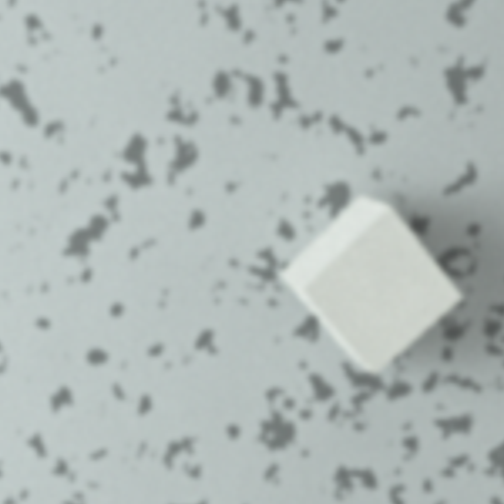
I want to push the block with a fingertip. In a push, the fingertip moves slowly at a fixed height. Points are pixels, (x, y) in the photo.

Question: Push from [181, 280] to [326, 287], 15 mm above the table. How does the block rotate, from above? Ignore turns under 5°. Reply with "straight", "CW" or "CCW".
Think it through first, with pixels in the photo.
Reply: In the photo, it goes mostly right.
The center of mass is at [367, 285]. Projected to the push's height, it's at [374, 289].
The push's line passes through the center of mass.
Pushing right, through the center of mass, slides it with almost no turn.
Answer: straight
